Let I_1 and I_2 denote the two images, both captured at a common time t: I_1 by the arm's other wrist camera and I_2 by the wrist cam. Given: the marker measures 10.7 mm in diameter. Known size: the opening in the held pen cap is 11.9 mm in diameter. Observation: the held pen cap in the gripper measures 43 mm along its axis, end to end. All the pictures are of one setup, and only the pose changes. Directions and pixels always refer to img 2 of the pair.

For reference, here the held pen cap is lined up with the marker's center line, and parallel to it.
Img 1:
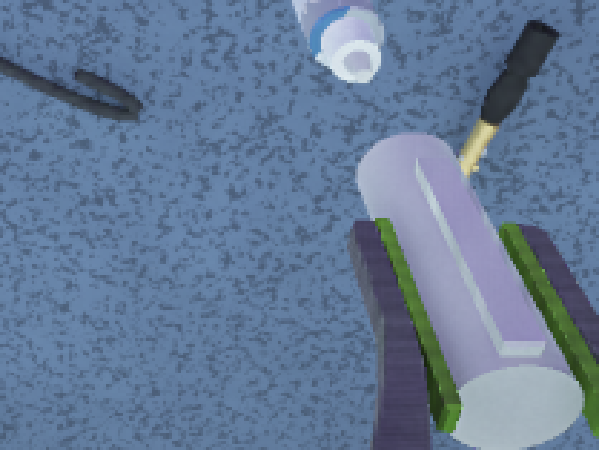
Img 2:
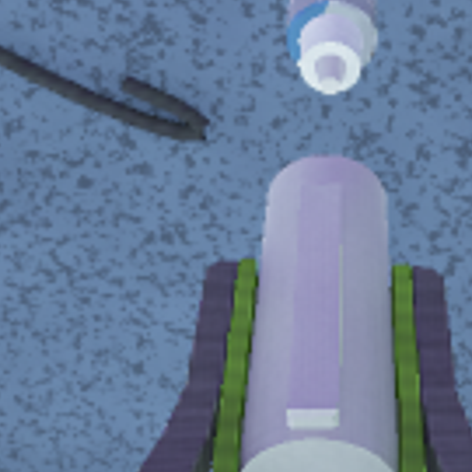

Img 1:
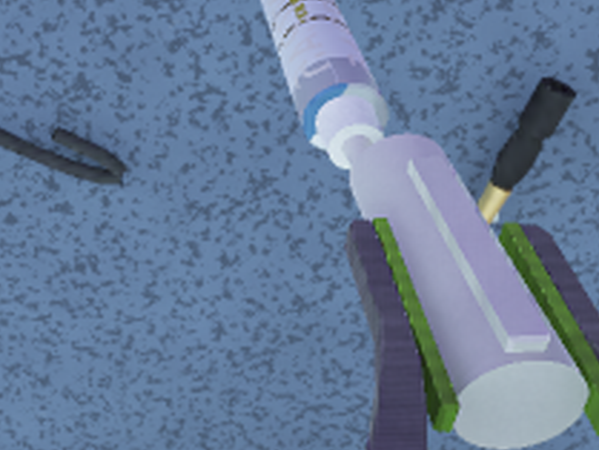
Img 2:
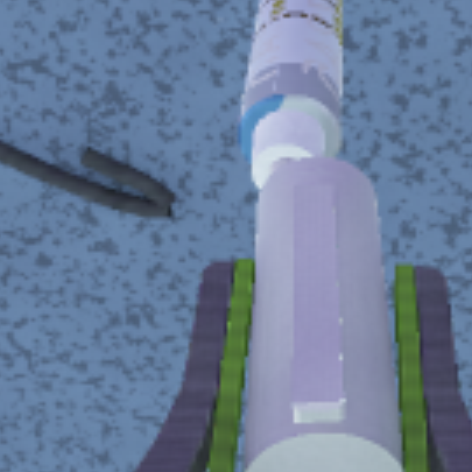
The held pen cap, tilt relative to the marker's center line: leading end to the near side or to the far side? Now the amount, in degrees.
0°

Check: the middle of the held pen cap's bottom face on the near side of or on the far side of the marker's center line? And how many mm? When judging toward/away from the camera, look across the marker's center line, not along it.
1 mm to the near side
